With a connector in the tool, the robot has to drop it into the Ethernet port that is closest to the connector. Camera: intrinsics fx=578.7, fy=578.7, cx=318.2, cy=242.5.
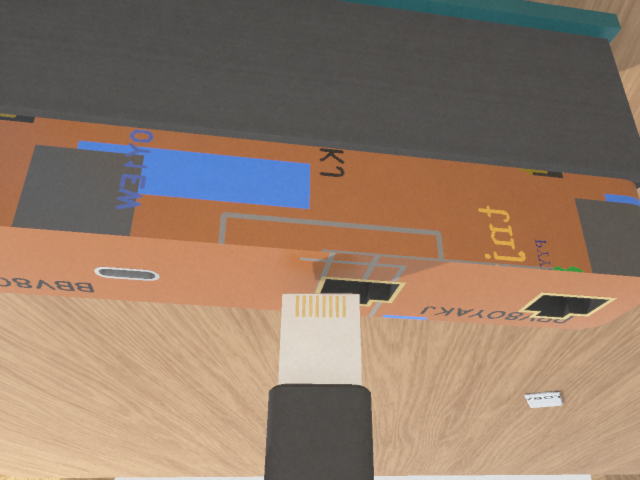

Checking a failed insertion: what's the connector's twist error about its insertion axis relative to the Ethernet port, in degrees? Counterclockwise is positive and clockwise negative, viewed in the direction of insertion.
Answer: 9.4°

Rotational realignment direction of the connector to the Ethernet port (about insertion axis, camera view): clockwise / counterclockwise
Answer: clockwise

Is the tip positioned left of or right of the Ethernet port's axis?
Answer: Left

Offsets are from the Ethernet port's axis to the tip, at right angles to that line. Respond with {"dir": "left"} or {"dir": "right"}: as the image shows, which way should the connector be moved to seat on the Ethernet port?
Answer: {"dir": "right"}

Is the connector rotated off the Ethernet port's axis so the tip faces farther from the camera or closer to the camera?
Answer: Farther

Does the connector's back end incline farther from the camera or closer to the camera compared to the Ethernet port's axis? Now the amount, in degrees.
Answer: 2.4 degrees closer

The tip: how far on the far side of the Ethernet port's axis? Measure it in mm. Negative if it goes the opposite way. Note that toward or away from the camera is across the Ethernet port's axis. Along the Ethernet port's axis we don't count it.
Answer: -3.6

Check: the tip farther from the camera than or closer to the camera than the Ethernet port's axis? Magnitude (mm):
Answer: 3.6 mm closer

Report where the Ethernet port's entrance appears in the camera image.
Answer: (358, 290)

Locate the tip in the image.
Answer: (320, 301)

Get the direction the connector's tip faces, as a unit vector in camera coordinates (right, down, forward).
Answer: [0.01, -0.86, 0.51]

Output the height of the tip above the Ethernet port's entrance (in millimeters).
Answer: 3.5

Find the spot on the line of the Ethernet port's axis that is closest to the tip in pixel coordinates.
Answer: (359, 310)

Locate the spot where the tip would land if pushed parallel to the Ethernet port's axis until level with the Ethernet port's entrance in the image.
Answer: (320, 281)
